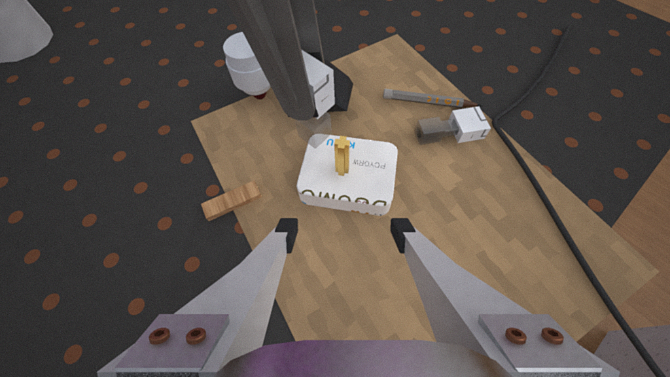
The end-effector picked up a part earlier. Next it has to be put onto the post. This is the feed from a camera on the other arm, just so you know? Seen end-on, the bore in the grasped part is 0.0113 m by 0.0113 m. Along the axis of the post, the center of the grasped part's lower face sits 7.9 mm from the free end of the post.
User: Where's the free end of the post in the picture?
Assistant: (342, 142)

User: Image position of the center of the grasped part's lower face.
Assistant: (315, 134)

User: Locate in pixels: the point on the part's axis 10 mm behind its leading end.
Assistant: (313, 125)

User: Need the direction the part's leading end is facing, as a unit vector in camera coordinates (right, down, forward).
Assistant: [0.03, 0.44, 0.90]

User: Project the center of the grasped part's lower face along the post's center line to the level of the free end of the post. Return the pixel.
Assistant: (315, 141)

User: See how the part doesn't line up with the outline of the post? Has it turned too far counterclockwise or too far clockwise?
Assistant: clockwise

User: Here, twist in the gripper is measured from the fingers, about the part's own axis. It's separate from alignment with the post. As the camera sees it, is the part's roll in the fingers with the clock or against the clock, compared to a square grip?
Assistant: with the clock

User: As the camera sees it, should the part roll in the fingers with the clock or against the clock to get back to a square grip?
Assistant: against the clock

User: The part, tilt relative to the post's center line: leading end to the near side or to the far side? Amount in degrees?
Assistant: 3 degrees to the far side

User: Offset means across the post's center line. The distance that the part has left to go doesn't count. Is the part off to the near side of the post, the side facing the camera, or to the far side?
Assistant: far
